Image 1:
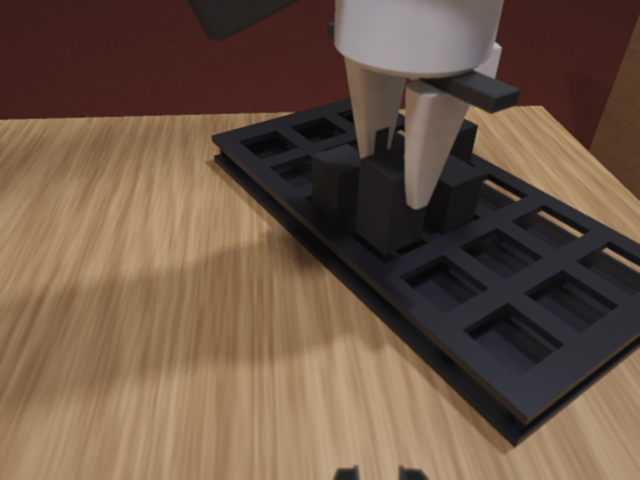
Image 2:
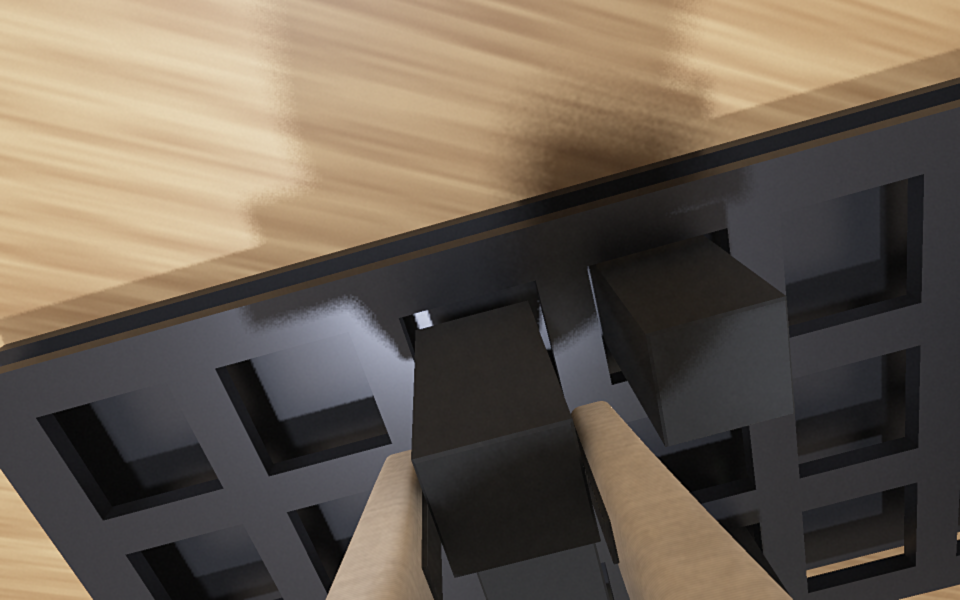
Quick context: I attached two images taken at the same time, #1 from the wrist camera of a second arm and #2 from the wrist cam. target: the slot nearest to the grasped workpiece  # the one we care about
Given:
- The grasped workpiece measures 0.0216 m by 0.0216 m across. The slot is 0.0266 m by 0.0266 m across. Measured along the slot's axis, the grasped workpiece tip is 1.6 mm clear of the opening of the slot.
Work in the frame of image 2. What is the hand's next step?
It's lined up and straight, so push it straight in.
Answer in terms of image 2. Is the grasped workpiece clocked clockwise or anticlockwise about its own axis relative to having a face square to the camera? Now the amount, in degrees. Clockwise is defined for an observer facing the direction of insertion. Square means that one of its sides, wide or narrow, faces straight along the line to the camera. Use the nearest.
5° anticlockwise
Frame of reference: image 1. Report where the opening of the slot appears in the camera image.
(387, 238)
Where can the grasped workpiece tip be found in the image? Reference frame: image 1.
(387, 235)
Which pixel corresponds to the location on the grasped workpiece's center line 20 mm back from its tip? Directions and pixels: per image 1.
(392, 199)
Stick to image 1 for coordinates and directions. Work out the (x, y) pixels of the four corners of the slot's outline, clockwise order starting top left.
(347, 233), (390, 215), (428, 243), (384, 264)
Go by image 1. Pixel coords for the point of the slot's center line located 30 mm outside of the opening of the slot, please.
(394, 183)
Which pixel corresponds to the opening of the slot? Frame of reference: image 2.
(484, 359)
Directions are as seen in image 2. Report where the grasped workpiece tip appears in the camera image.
(485, 363)
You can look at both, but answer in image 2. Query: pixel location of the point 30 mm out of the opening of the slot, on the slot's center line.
(501, 454)
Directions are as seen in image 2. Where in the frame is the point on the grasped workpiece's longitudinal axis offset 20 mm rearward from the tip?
(496, 422)
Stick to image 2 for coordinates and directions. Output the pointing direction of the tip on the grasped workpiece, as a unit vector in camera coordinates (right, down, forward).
[-0.07, -0.38, 0.92]
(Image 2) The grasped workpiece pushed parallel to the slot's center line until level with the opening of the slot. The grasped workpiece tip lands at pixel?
(484, 359)
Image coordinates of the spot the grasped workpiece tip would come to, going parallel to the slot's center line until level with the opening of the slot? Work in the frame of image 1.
(387, 238)
